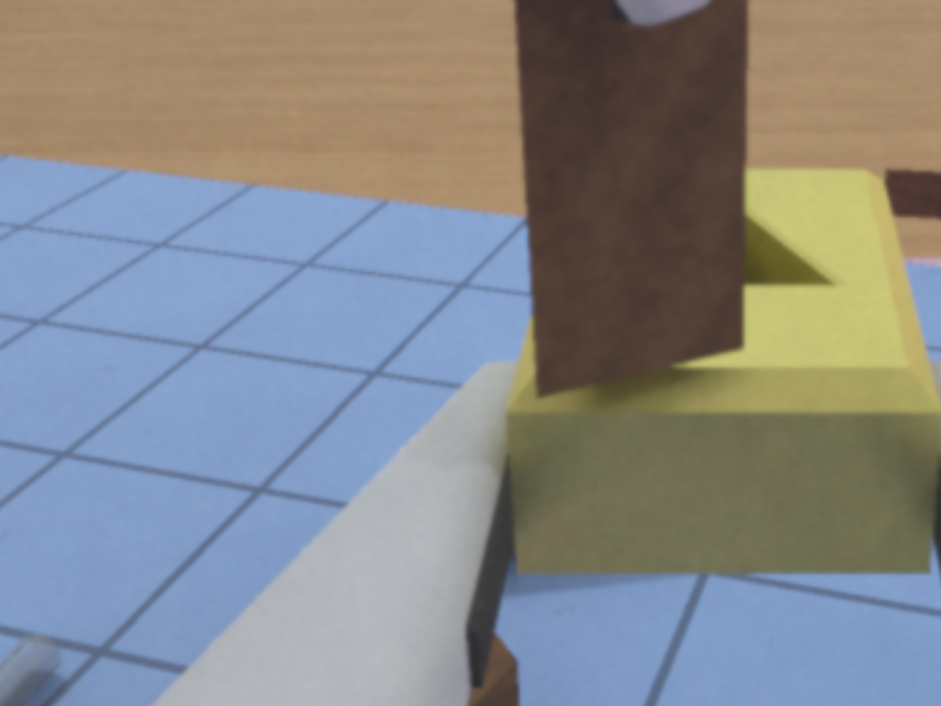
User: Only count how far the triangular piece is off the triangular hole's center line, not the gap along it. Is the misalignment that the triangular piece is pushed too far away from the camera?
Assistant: No
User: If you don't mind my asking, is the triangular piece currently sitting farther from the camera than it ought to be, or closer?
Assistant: closer
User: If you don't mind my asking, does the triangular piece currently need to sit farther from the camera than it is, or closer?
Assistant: farther
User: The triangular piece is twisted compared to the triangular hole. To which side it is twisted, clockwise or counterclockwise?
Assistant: Counterclockwise
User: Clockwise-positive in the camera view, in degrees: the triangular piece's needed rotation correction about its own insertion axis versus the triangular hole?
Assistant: 23°
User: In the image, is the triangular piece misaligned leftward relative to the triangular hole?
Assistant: Yes
